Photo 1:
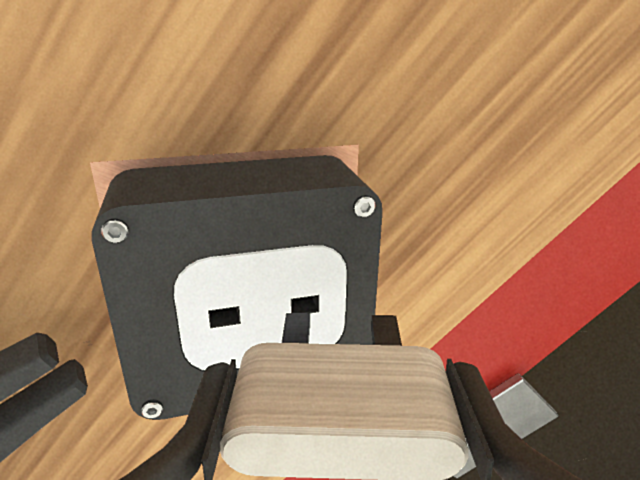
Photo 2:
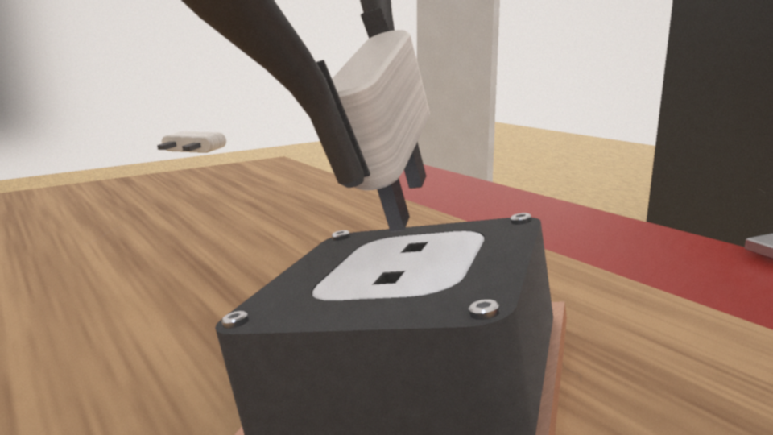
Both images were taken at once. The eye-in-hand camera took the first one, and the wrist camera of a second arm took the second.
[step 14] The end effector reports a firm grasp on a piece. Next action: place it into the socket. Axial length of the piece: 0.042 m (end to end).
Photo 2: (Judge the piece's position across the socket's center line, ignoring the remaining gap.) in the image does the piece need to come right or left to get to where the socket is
left

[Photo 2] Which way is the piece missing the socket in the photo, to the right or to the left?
It's missing it to the right.

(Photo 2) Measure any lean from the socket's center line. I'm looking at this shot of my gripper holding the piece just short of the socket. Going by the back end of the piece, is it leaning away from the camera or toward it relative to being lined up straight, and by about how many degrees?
Toward the camera, 16°

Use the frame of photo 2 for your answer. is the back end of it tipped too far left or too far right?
left

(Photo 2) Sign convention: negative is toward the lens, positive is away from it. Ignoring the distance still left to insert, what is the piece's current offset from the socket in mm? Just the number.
17.4

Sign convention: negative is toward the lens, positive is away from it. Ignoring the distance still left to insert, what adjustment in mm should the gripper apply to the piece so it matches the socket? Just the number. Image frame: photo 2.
-17.4
